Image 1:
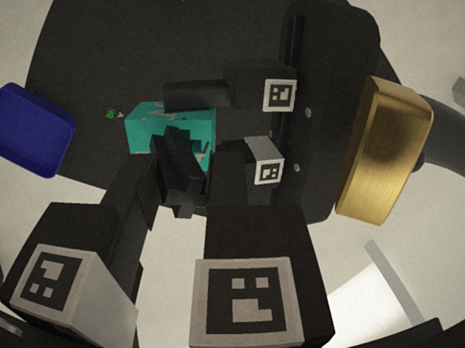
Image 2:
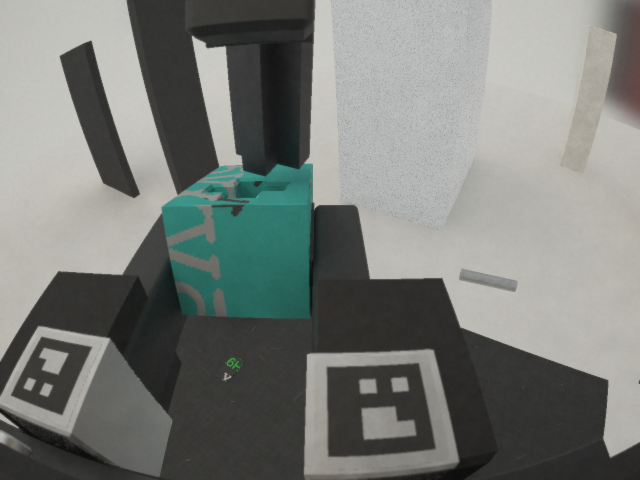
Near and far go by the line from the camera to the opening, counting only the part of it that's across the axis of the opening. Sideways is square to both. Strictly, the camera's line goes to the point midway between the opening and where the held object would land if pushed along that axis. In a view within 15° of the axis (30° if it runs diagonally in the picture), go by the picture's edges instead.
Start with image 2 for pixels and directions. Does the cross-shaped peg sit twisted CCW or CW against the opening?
It sits twisted 20.9° CW.
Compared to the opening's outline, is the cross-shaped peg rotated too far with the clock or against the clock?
with
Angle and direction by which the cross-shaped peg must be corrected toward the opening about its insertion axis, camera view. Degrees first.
20.9° counterclockwise
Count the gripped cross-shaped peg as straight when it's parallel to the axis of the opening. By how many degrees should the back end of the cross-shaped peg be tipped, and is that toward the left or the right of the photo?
1.6°, toward the right.
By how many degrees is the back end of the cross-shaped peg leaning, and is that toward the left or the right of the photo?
1.6°, toward the left.
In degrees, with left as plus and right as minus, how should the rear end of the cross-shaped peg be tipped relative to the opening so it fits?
-1.6°
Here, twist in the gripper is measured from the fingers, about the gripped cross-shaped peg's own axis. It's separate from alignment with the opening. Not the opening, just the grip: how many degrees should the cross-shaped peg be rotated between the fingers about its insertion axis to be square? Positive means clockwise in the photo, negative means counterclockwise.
-23.1°
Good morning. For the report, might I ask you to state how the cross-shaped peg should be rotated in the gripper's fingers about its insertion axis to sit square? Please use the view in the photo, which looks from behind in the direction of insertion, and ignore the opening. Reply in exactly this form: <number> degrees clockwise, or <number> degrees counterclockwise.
23.1 degrees counterclockwise
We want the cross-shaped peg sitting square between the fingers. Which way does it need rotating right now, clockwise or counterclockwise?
It needs rotating counterclockwise, by 23.1°.
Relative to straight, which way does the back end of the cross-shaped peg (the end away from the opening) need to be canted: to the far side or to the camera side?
Far side
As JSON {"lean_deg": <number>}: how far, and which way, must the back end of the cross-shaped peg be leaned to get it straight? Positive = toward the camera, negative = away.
{"lean_deg": -23.4}
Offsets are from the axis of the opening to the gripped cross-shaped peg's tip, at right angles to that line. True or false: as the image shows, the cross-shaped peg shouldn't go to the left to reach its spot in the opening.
False
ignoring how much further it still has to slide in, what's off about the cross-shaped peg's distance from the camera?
it's too far
